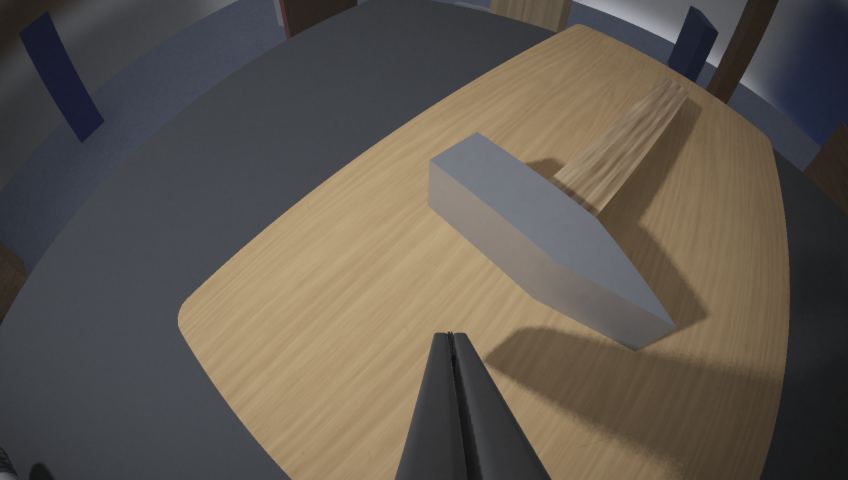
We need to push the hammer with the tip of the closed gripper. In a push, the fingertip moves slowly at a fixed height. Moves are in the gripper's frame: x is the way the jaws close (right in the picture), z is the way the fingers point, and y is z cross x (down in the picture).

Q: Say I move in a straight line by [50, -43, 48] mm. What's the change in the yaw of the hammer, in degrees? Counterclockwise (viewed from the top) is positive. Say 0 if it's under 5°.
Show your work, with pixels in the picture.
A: The push goes from [448, 348] to [554, 205].
In the picture, it goes mostly up.
The center of mass is at [549, 214].
The push's line passes through the center of mass.
Pushing up, through the center of mass, slides it with almost no turn.
Answer: 0

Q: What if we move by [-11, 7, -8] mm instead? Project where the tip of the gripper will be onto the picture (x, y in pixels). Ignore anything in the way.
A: [414, 377]

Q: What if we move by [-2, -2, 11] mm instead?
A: [441, 329]

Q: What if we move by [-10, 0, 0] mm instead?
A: [419, 348]

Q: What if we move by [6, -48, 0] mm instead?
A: [476, 208]

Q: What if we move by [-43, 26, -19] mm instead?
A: [321, 432]

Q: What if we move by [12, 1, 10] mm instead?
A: [478, 334]
